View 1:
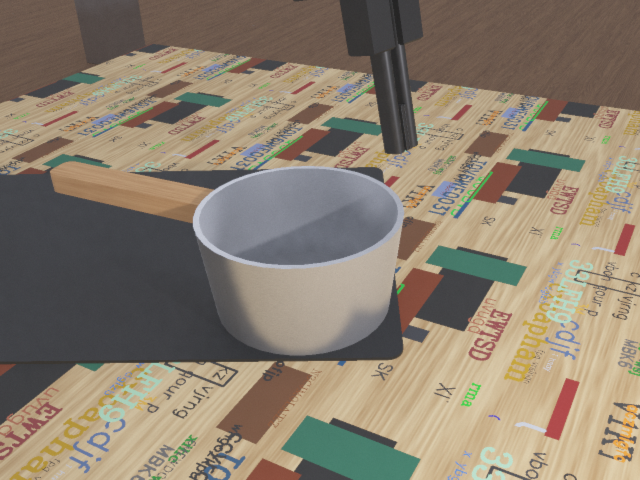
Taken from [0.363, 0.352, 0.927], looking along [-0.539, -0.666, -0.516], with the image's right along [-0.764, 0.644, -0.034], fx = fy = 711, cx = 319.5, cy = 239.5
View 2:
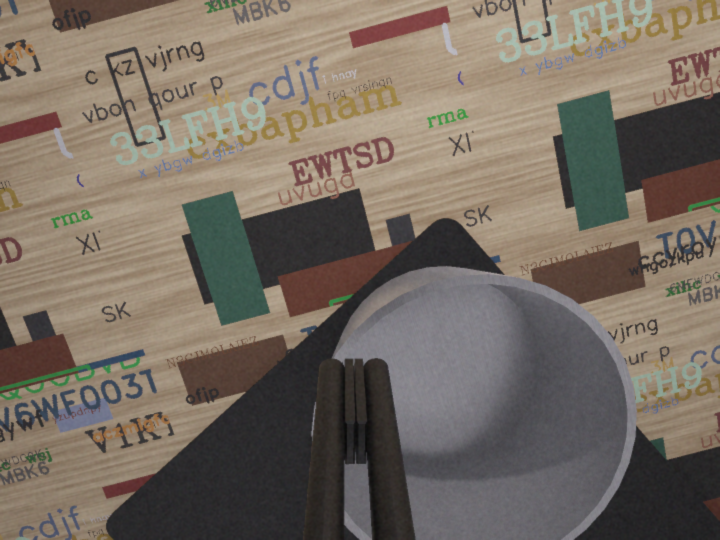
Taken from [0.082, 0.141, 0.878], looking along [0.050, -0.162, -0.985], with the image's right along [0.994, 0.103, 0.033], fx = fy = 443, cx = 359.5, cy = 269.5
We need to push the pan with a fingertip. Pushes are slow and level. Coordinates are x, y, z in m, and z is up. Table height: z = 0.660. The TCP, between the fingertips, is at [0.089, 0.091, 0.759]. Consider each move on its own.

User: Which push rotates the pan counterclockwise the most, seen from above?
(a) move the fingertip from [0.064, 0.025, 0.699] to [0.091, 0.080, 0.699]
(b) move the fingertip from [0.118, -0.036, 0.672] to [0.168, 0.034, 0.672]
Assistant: (b)
